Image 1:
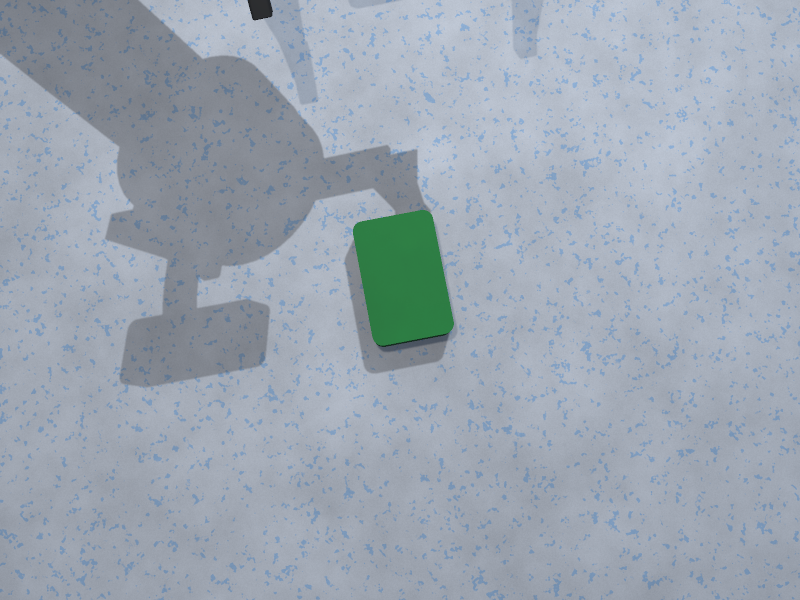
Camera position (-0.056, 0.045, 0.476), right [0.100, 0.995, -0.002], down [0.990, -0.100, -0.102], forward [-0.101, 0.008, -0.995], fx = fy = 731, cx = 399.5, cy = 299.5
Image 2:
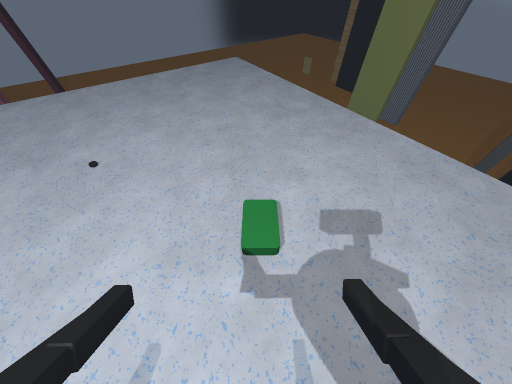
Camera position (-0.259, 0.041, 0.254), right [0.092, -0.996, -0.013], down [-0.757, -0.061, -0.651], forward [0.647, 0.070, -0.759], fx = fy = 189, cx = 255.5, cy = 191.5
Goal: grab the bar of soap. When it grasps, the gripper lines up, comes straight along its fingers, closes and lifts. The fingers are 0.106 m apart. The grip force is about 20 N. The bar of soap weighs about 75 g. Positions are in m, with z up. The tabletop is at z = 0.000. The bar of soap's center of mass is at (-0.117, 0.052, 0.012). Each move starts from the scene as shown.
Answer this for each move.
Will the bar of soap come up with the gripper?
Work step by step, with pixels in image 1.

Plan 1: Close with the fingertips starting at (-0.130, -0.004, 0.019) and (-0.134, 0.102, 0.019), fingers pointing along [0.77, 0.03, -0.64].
Open fingertips: (313, 265) and (480, 243)
Their height above the table: 0.019 m
Way in: clear.
The fingers overlap it by 0.013 m from their tips.
Width at the pads: 0.051 m
Once gripped, the pads press on it about 5° from head-on.
Weight: about 75 g
Center of mass: (402, 279)
The pads can hold that.
Answer: Yes

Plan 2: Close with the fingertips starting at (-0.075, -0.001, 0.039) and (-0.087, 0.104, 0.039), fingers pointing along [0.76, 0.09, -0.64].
Open fingertips: (322, 352) and (495, 314)
Their height above the table: 0.039 m
Way in: clear.
Between the pads: nothing. They close 0.015 m to the side of it.
Answer: No
